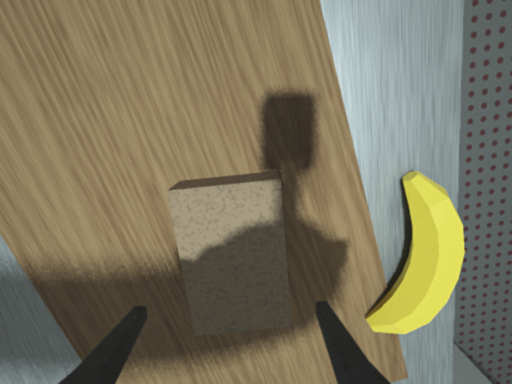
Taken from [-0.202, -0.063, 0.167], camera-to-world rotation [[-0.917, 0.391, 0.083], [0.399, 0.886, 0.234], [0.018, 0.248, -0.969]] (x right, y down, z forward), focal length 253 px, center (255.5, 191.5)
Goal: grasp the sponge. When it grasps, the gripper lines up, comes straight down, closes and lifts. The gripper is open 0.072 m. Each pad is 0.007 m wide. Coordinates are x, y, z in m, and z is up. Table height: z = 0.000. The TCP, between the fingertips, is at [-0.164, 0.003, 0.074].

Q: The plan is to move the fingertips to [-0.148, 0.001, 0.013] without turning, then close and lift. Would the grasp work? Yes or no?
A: No

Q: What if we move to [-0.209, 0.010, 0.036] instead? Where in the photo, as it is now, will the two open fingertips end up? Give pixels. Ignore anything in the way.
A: [251, 243] and [378, 240]
